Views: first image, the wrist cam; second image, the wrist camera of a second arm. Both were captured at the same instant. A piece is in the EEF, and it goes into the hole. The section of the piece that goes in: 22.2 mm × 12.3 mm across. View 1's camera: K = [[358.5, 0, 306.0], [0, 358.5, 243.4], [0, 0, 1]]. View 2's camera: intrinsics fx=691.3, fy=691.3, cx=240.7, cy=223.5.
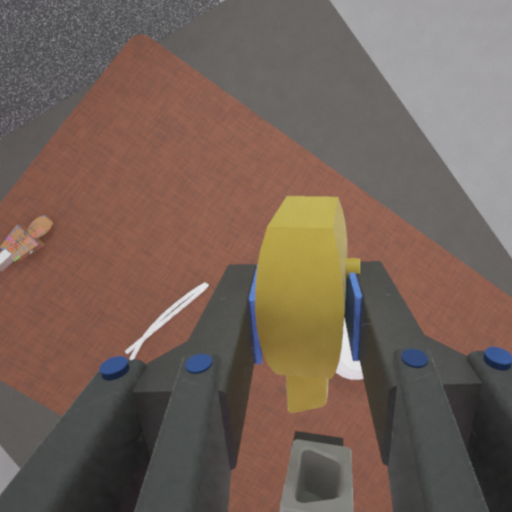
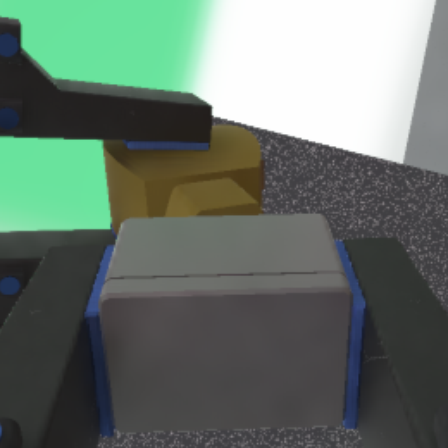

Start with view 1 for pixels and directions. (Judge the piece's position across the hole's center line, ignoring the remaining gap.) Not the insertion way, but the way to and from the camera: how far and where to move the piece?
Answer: 1.0 mm closer to the camera
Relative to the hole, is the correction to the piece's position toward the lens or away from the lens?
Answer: Toward the lens
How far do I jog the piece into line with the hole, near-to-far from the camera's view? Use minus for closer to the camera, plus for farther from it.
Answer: -1.0 mm
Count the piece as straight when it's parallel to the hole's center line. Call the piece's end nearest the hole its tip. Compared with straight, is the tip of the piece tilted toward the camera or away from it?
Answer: The tip is tilted 17° away from the camera.
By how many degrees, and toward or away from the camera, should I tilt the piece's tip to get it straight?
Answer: 17 degrees, toward the camera.
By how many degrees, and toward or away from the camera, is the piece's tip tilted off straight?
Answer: 17 degrees, away from the camera.
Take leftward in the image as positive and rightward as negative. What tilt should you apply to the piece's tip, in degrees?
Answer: 5°
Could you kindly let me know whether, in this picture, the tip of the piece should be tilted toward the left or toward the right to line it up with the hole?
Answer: The tip should be tilted toward the left.
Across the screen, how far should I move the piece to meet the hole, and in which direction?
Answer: 6.3 mm to the right
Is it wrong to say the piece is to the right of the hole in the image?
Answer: Yes
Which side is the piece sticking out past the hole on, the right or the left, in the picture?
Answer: left
